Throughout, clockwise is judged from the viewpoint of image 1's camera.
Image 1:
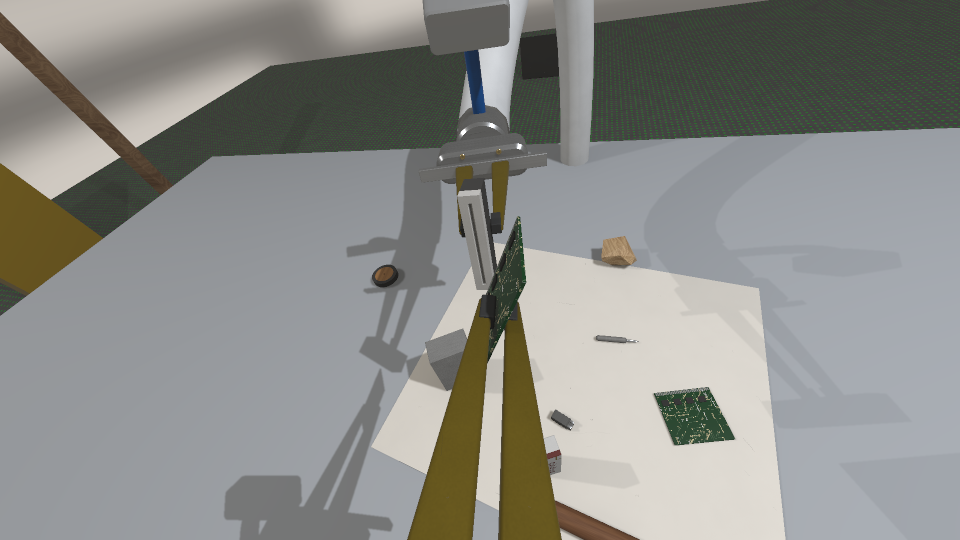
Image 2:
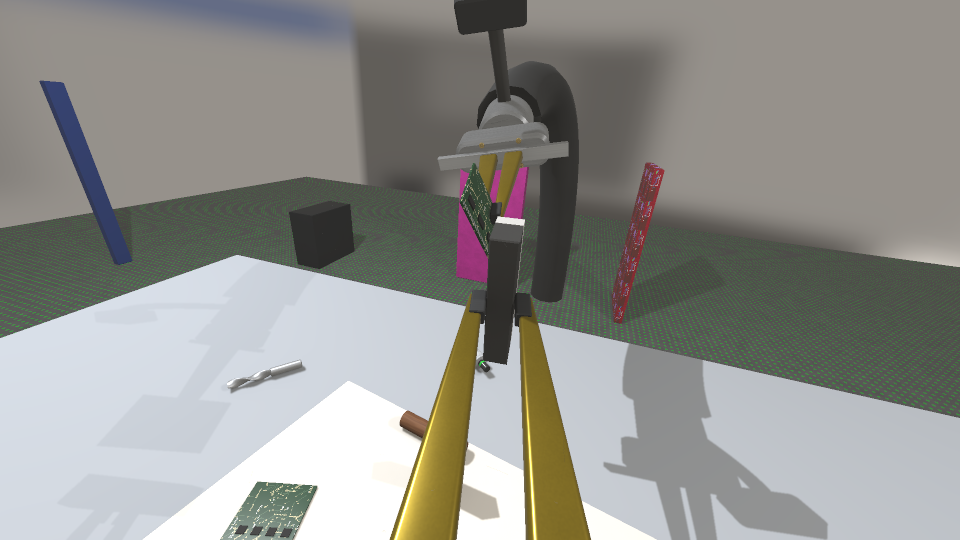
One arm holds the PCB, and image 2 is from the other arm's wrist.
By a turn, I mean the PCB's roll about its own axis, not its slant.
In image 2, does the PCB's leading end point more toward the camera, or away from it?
toward
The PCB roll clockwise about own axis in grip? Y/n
yes
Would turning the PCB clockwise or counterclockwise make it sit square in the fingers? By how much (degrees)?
counterclockwise, 14.1 degrees
